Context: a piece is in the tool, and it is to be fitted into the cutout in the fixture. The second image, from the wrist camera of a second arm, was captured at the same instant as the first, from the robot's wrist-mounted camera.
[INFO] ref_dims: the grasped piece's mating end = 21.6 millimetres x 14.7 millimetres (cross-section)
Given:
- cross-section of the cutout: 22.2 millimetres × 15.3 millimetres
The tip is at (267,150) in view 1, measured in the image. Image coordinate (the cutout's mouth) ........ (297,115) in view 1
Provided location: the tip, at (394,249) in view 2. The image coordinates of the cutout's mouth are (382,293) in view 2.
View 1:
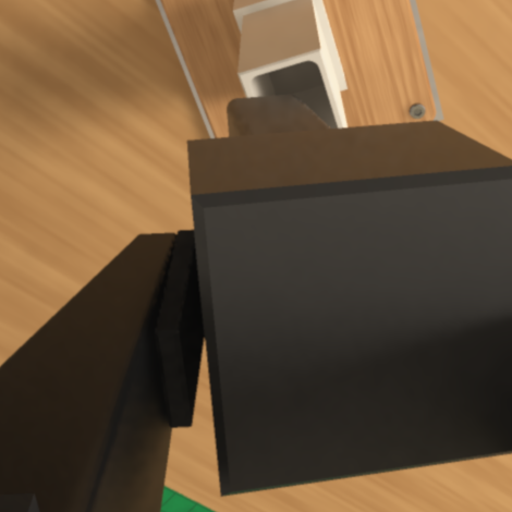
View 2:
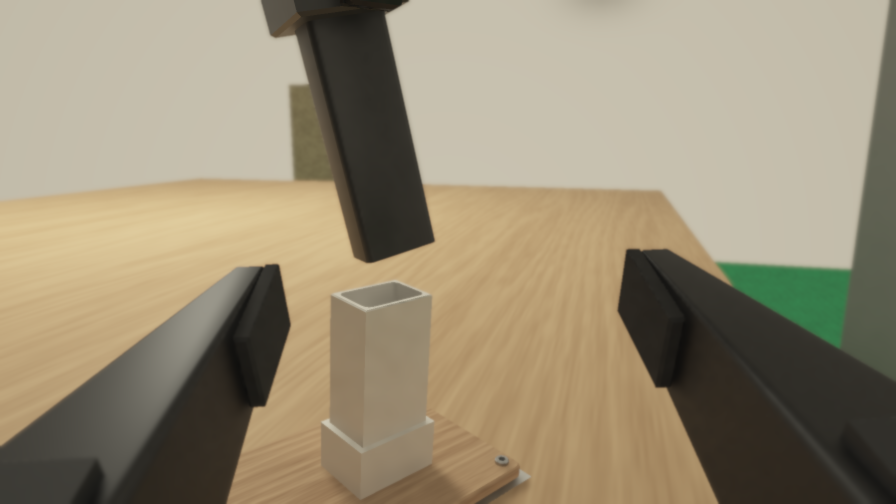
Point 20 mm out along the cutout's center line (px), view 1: (300,154)
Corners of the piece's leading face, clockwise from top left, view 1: (225,99), (300,93), (306,199), (234,206)
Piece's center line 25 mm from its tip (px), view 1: (282,178)
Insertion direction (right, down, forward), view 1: [-0.06, -0.49, 0.87]
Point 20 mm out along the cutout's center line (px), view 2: (383,230)
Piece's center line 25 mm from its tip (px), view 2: (373,164)
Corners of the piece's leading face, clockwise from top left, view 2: (351,256), (416,235), (437,241), (369,264)
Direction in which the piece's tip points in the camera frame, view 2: [0.20, 0.94, 0.26]
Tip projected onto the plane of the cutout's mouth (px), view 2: (392,300)
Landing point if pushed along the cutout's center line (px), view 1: (267,119)
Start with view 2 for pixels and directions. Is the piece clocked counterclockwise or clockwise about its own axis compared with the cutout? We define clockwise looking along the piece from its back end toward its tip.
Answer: Clockwise
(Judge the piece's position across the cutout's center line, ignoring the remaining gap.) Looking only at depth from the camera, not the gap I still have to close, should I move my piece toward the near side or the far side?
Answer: Toward the far side.
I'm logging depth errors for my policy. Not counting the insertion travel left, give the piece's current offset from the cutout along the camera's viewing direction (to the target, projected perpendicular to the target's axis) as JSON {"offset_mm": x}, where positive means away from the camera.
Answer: {"offset_mm": -6}
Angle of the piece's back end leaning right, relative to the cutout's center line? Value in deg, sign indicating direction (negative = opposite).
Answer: -15
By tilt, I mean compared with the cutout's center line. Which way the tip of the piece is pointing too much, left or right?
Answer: It points too much to the right.
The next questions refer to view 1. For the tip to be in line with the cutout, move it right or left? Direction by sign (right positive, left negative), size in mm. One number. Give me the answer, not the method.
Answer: +6
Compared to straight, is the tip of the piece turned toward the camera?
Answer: No
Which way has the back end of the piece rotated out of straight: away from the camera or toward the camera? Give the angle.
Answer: Toward the camera, 14°
